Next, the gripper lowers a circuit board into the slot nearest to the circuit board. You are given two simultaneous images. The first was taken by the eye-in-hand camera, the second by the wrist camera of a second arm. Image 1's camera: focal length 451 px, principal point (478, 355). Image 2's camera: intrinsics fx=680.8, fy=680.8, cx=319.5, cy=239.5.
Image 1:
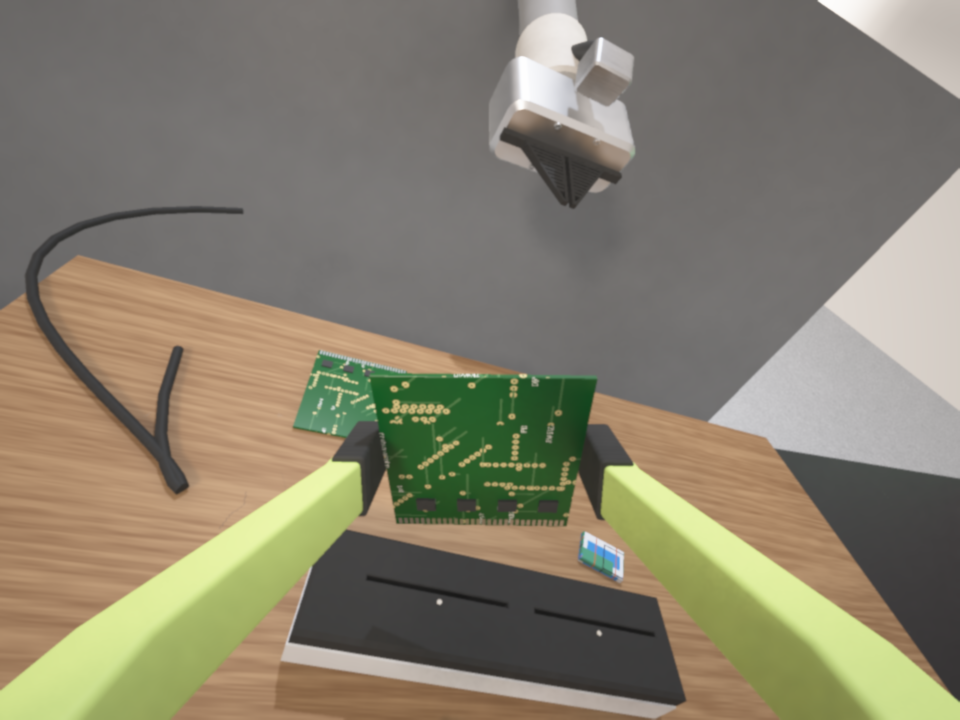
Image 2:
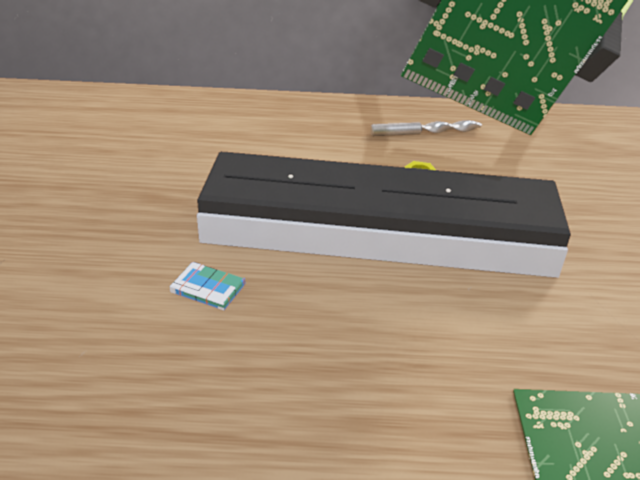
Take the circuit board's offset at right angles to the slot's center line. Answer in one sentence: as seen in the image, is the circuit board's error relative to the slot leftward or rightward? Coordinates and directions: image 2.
Its error is rightward.

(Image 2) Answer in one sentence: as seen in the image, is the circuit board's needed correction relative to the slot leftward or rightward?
Its needed correction is leftward.

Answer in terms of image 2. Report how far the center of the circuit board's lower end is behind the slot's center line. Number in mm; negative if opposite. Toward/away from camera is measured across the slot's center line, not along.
-3.5

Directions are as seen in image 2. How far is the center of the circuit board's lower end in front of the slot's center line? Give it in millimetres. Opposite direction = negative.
3.5

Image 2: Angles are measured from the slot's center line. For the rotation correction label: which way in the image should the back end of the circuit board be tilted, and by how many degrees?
Left, 21°

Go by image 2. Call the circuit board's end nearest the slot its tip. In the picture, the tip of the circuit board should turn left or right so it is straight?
right

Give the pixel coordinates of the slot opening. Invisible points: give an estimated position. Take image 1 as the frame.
(440, 591)

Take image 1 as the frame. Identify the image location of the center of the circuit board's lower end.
(481, 523)

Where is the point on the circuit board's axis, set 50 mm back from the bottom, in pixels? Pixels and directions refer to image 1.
(482, 426)

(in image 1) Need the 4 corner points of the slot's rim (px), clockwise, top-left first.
(369, 574), (506, 602), (506, 607), (368, 579)

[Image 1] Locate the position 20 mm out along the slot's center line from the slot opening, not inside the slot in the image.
(456, 569)

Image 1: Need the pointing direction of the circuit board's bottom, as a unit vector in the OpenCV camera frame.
[0.00, 0.80, 0.60]

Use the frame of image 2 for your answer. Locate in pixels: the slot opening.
(448, 196)

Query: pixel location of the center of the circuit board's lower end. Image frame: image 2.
(466, 105)

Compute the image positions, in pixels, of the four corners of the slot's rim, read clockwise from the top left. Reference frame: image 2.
(383, 189), (514, 200), (514, 203), (383, 191)

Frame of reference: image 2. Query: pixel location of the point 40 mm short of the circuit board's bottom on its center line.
(520, 20)

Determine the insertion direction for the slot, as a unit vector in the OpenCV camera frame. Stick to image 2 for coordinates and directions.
[-0.03, 0.79, 0.61]

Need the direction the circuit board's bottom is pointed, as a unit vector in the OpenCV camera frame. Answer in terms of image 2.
[-0.39, 0.70, 0.60]

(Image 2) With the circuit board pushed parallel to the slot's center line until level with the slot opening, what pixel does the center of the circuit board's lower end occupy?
(449, 200)

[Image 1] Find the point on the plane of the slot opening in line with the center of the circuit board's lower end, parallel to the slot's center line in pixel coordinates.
(440, 582)
